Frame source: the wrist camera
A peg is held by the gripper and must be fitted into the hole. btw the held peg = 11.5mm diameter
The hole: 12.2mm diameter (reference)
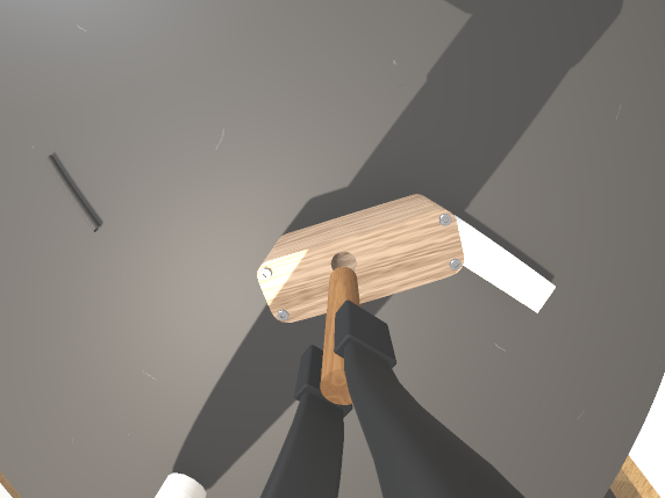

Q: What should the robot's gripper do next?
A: It's lined up and straight, so slide it straight in.
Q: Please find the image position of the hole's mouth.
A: (343, 263)
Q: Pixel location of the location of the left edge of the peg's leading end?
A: (329, 279)
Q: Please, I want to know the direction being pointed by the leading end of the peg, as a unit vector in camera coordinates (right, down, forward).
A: [0.00, -0.25, 0.97]
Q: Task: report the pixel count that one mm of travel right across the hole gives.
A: 2.1
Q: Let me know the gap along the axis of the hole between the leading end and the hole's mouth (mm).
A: 21 mm
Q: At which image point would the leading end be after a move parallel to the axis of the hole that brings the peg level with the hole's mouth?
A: (343, 263)
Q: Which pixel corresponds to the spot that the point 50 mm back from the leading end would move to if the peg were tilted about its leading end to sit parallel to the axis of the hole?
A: (343, 343)
